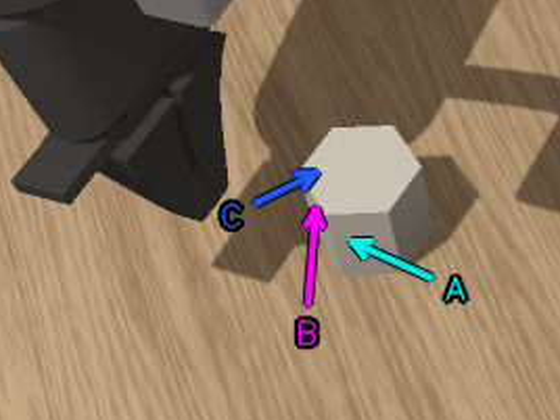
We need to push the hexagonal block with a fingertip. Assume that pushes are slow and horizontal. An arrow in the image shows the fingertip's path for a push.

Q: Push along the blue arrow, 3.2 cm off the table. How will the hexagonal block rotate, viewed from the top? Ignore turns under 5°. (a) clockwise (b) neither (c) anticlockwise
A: a

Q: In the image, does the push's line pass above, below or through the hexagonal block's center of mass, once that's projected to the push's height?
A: Above it

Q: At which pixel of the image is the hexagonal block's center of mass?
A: [367, 201]
